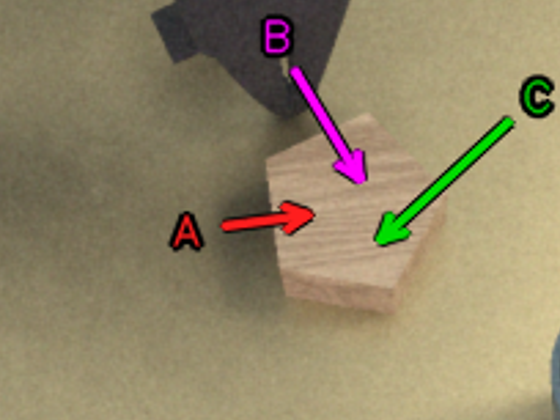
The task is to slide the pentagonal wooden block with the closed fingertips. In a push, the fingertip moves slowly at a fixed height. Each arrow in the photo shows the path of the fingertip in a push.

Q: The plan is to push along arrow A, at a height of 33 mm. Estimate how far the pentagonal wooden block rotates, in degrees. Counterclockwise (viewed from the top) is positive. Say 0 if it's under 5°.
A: 0
